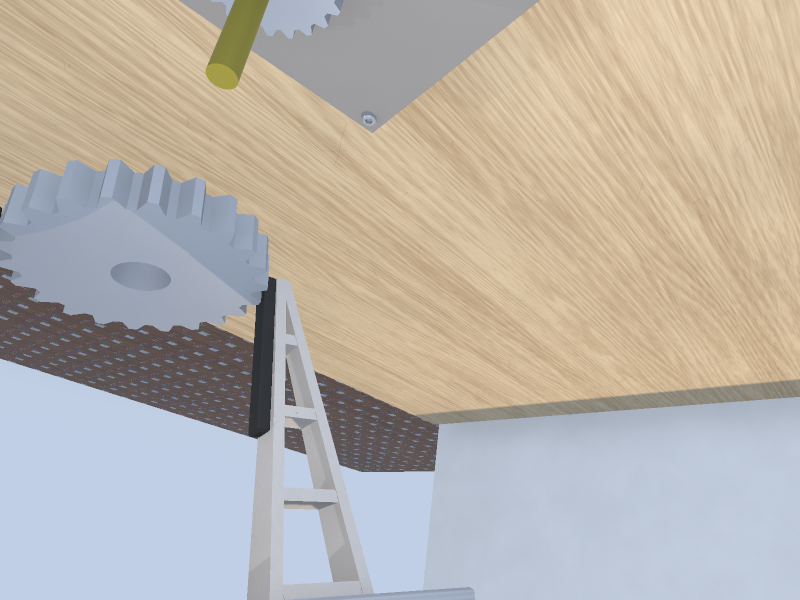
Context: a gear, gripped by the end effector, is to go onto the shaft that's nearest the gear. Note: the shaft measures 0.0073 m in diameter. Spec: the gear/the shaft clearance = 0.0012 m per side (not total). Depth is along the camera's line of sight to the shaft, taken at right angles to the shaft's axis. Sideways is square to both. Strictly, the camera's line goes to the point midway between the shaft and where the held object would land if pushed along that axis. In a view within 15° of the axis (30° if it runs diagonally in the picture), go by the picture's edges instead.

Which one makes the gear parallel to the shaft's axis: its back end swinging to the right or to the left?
left
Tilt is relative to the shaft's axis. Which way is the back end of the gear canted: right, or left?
It's canted right.
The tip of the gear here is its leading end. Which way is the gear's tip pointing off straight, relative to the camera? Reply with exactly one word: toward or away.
away
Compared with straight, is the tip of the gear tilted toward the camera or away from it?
The tip is tilted 8° away from the camera.
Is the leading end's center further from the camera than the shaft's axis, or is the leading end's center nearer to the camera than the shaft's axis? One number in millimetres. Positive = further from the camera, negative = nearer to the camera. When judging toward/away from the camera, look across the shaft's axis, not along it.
-2.3
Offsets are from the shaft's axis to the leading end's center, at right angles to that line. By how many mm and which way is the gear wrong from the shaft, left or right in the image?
1.4 mm left
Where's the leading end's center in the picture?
[147, 243]
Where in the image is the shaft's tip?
[222, 76]
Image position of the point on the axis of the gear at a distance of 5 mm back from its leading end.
[143, 266]
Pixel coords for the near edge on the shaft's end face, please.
[226, 66]
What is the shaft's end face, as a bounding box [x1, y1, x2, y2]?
[205, 63, 238, 89]
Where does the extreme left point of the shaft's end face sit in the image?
[206, 68]
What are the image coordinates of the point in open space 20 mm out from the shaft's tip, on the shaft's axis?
[195, 144]
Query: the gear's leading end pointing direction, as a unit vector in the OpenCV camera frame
[-0.08, -0.86, 0.50]
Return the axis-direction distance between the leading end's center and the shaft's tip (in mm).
46.3 mm
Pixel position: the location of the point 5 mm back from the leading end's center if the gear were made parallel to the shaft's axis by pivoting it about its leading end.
[138, 266]
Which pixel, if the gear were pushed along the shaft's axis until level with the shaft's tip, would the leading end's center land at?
[218, 66]
